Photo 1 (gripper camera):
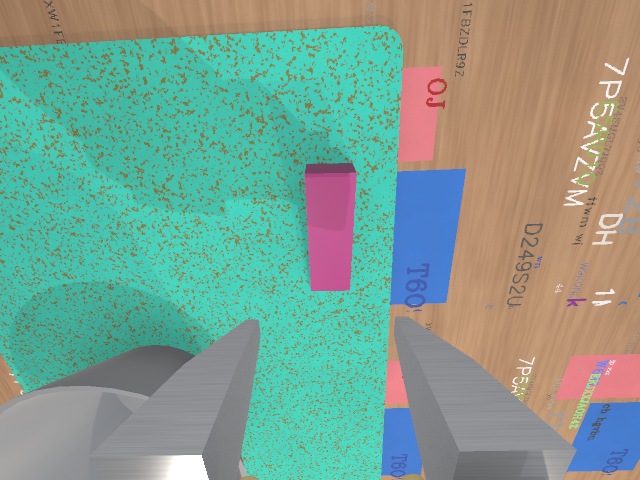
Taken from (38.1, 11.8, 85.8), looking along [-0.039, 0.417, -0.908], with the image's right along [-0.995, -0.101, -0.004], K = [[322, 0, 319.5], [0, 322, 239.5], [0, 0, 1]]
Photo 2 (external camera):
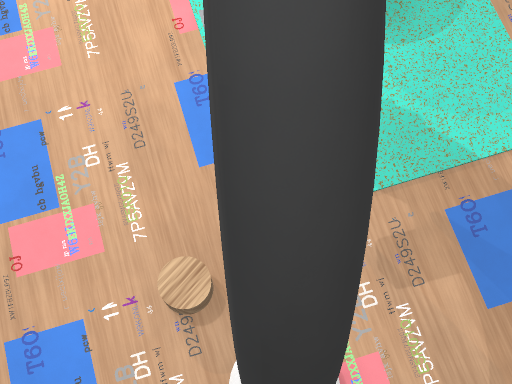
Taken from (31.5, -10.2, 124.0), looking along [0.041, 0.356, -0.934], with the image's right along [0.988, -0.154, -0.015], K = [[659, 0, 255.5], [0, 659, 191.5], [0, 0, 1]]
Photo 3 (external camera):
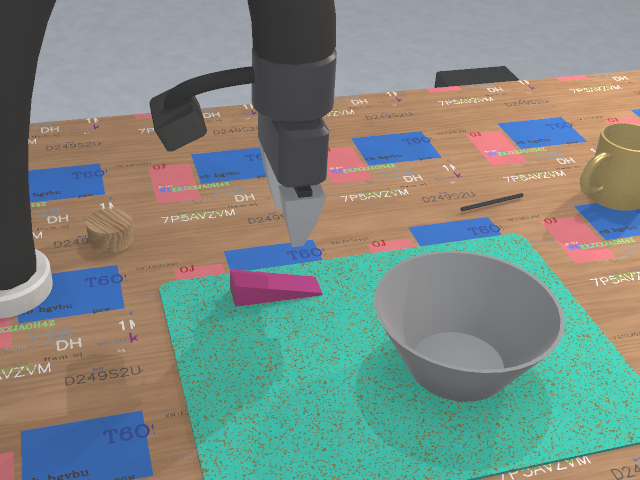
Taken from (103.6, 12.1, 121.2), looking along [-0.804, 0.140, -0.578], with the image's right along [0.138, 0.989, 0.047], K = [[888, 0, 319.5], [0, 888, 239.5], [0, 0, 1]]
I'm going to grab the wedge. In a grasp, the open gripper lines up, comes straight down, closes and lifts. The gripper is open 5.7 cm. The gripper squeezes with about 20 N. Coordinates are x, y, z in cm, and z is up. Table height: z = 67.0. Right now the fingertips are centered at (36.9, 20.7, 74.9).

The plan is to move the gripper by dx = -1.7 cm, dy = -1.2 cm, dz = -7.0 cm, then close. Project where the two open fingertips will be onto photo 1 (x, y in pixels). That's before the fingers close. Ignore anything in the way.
(307, 237) and (402, 234)

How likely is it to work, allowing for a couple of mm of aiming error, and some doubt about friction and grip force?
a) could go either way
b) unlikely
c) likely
a
